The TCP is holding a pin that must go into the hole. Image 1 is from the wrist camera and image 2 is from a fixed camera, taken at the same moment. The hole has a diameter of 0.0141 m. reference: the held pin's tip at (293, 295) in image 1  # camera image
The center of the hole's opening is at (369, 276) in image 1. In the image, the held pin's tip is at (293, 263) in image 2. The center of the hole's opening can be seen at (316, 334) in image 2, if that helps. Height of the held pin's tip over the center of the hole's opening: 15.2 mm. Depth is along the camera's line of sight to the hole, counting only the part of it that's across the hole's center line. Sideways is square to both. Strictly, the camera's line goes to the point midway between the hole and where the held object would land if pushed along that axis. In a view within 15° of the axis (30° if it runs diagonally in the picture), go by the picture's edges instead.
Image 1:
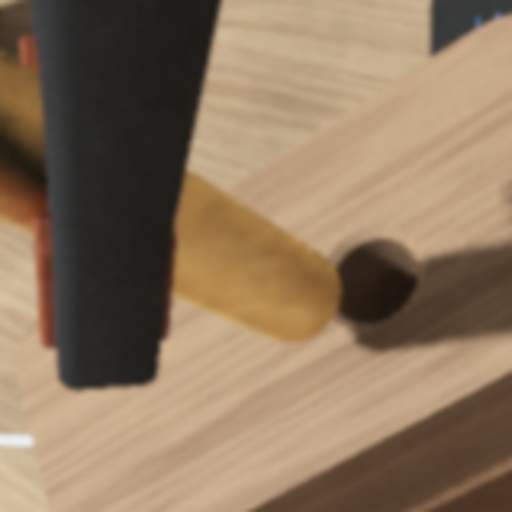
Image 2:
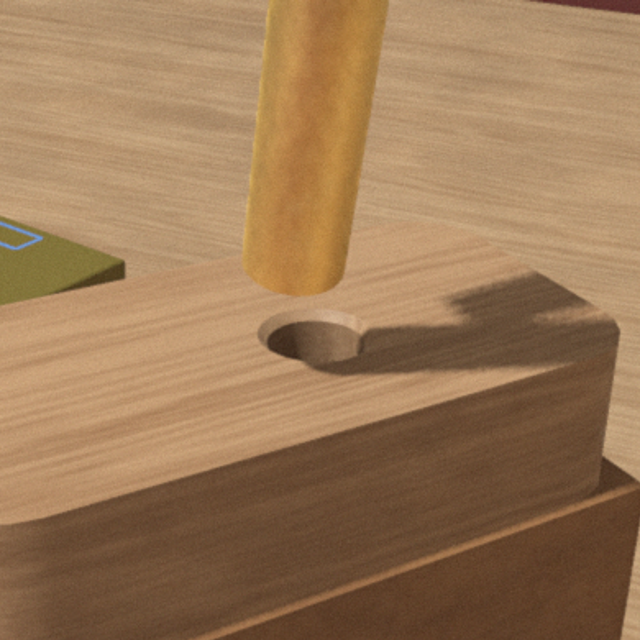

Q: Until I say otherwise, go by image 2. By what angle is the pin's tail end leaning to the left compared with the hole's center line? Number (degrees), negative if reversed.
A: -5
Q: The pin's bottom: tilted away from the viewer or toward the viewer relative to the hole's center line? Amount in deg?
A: away, 13°
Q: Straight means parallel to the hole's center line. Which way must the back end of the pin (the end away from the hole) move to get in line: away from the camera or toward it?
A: Away from the camera
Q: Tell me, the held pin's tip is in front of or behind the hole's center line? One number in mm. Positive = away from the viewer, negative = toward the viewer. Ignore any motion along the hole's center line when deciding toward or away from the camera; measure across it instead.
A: -9.6
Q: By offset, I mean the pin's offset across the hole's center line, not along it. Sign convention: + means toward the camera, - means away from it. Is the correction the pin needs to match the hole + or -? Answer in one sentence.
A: The correction is -.
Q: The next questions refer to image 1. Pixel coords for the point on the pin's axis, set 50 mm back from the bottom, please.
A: (112, 198)
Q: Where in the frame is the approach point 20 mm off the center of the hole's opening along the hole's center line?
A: (312, 215)
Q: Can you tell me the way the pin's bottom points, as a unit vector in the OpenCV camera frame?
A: [0.51, 0.17, 0.84]
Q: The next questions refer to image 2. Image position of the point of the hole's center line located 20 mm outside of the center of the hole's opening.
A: (320, 203)
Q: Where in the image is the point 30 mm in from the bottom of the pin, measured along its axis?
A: (320, 61)
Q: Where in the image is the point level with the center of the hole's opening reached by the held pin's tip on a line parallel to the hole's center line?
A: (291, 365)
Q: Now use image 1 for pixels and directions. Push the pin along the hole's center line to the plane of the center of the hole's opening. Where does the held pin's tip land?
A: (338, 337)
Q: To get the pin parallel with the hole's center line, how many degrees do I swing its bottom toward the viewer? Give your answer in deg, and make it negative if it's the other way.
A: 12
